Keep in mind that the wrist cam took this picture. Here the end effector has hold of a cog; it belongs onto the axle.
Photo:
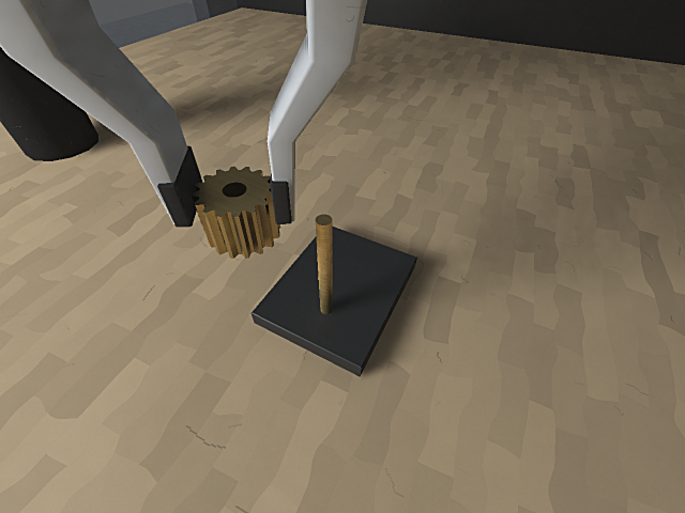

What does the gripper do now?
Swing the cog's top 2° farther from the camera, pivoting on its leading end. Shift the cog 31.3 mm right and 3.1 mm farther from the camera. Then slide it straight on.
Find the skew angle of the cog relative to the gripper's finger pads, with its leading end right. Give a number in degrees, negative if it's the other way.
0
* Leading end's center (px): [244, 231]
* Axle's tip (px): [323, 219]
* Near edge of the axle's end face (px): [325, 225]
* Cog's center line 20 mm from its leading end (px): [234, 189]
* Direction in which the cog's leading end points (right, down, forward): [-0.05, 0.65, 0.75]
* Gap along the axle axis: 1.8 mm
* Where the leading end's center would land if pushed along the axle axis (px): [245, 235]
